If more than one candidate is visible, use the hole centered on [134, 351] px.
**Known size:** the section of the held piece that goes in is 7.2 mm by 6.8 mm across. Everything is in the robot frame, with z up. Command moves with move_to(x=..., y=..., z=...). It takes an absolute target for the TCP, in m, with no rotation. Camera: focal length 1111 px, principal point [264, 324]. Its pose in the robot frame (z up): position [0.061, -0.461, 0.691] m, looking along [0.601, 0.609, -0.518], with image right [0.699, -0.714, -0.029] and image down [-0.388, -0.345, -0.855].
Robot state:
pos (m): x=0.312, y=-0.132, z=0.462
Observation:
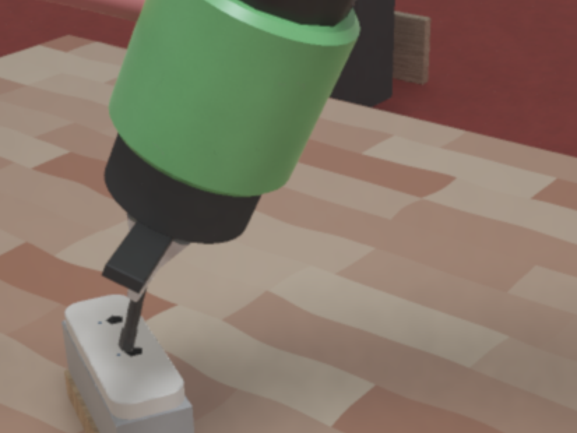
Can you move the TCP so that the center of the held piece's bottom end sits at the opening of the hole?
move_to(x=0.322, y=-0.124, z=0.452)
